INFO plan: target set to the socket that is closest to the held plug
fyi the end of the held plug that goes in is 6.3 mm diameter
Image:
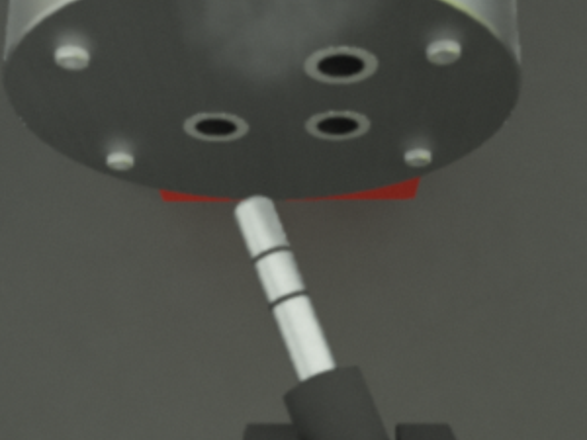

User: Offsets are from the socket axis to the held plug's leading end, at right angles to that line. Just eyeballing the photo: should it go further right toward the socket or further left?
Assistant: It should go further left.
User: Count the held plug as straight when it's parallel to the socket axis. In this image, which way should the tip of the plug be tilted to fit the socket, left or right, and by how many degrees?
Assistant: Right, 21 degrees
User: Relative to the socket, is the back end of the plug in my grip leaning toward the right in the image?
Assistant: Yes
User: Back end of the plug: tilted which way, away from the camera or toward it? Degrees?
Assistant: Toward the camera, 3°
